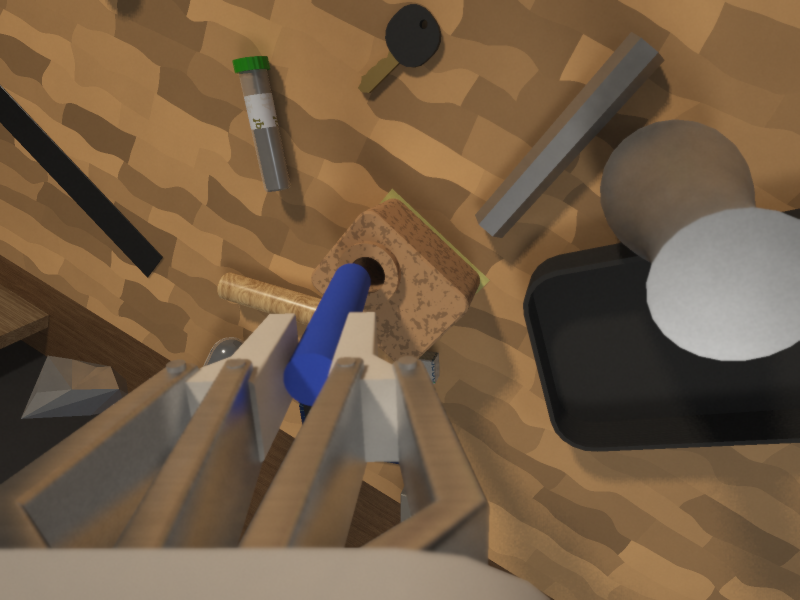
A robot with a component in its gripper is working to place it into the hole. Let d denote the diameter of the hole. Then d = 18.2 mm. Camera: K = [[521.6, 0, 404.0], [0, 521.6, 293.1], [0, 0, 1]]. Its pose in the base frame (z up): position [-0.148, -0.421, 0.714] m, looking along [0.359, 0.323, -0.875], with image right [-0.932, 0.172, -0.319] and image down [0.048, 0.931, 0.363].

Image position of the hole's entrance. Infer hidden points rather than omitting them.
(366, 275)
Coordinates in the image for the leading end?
(351, 281)
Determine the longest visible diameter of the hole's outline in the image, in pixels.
38
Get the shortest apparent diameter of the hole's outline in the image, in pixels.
34
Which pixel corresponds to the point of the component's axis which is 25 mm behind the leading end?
(344, 299)
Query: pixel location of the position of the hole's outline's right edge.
(384, 276)
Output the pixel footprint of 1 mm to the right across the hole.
2.0
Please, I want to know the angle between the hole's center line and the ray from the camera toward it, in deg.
26
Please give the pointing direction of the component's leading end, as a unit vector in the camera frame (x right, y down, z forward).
[0.03, -0.33, 0.94]
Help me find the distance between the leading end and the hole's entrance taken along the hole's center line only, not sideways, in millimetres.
10.5
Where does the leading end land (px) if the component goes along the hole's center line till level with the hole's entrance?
(359, 275)
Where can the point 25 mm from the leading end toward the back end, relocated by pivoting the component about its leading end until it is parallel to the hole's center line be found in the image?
(330, 298)
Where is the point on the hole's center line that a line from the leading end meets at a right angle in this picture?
(359, 281)
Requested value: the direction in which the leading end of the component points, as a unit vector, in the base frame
[0.30, 0.00, -0.95]
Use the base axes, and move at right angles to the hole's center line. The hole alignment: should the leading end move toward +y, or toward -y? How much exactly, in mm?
0.4 mm +y
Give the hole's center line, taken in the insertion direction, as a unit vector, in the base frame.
[0.06, 0.05, -1.00]
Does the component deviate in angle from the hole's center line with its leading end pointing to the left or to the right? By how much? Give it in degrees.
14° left
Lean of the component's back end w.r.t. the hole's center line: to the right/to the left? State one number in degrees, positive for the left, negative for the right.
-14
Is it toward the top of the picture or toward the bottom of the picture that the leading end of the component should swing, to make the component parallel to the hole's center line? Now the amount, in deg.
0°
